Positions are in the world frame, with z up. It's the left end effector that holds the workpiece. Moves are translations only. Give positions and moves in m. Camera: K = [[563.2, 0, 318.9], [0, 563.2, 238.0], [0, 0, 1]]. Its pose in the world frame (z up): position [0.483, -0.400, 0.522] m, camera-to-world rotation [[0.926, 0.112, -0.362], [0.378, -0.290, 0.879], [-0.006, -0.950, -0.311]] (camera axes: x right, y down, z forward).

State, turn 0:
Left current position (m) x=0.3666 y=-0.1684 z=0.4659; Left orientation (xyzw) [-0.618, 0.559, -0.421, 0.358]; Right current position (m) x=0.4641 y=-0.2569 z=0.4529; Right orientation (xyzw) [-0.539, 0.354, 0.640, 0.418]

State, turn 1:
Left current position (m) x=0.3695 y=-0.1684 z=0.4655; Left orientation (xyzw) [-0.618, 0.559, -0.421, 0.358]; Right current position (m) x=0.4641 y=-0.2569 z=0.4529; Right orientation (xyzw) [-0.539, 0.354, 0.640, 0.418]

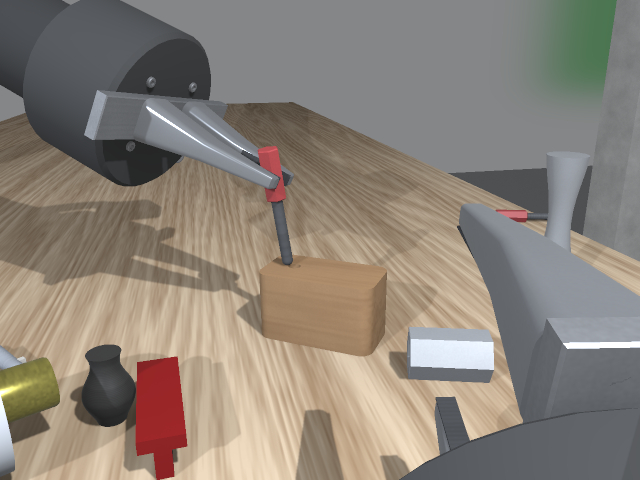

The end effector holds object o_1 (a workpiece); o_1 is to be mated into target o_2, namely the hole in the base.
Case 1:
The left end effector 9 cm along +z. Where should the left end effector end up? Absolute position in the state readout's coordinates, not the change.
x=0.3695 y=-0.1684 z=0.5555

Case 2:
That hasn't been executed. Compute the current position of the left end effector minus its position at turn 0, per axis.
x=0.0029 y=0.0000 z=-0.0004
